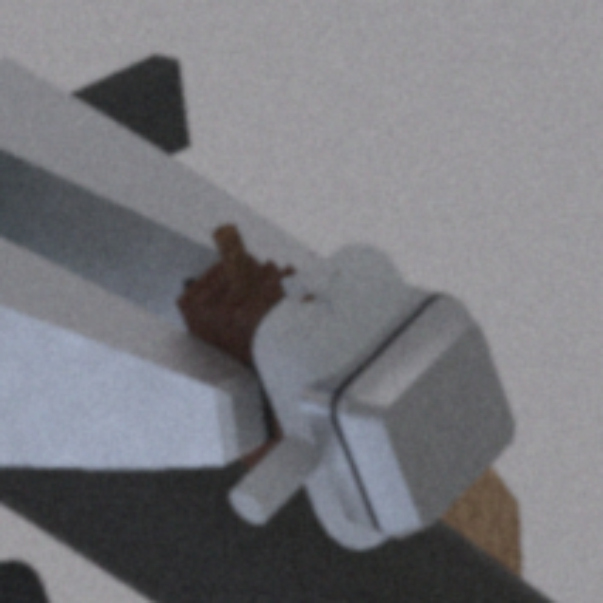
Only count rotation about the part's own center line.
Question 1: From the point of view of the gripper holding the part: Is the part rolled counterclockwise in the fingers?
No

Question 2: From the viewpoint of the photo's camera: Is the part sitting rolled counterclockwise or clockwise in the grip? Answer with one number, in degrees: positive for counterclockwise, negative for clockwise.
16.5
